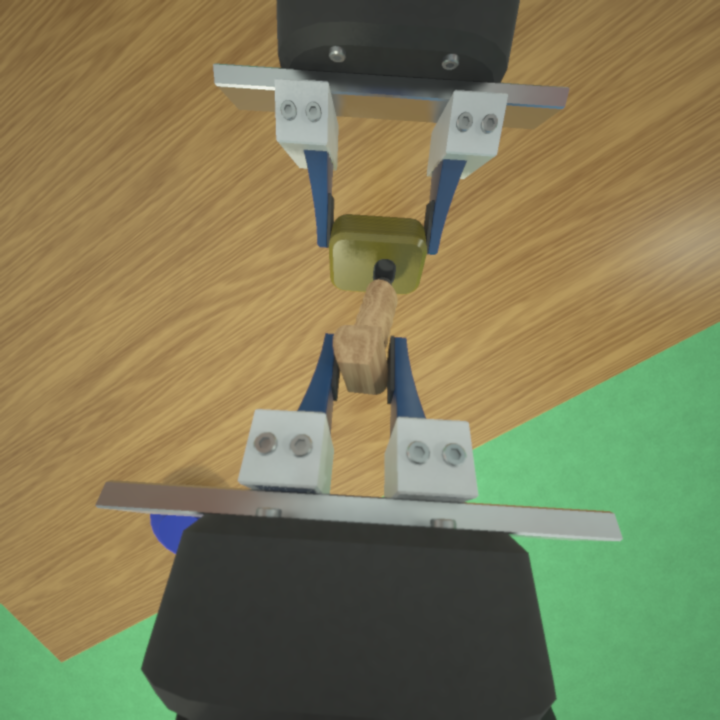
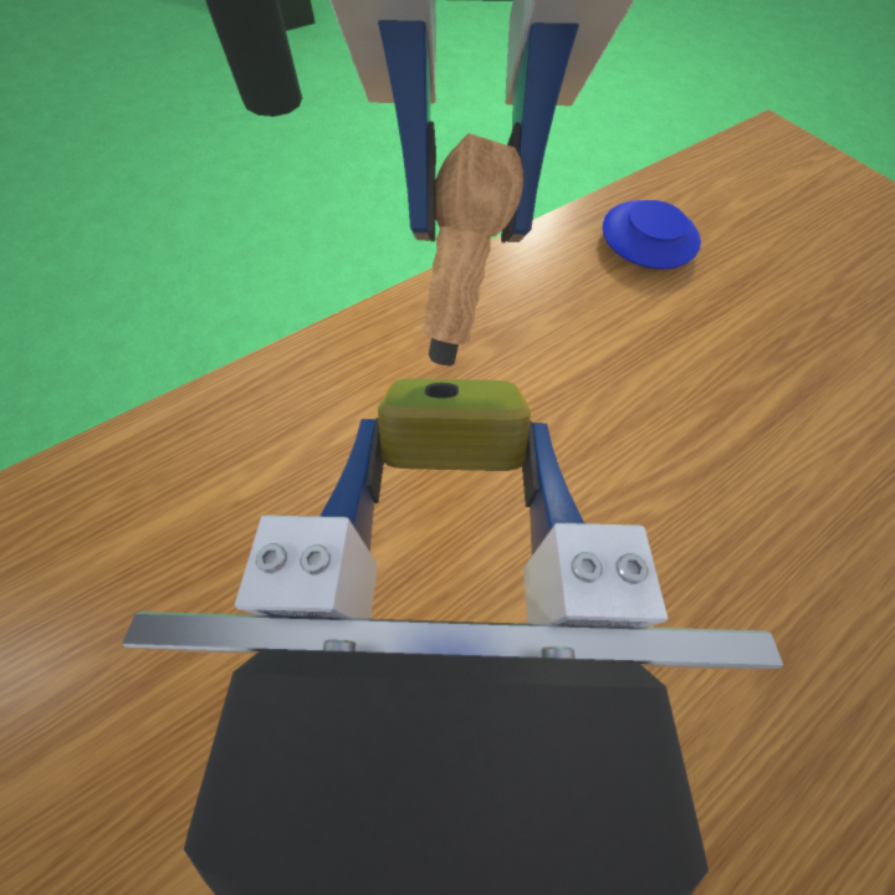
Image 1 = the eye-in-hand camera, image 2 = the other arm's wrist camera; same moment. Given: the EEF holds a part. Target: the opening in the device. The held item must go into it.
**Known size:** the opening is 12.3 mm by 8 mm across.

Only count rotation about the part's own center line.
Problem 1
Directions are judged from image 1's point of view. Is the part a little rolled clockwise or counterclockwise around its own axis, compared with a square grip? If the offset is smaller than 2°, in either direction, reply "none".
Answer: counterclockwise
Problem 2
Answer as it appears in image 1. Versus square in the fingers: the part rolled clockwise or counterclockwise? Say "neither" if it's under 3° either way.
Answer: counterclockwise
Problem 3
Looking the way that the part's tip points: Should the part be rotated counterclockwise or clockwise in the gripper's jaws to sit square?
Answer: clockwise
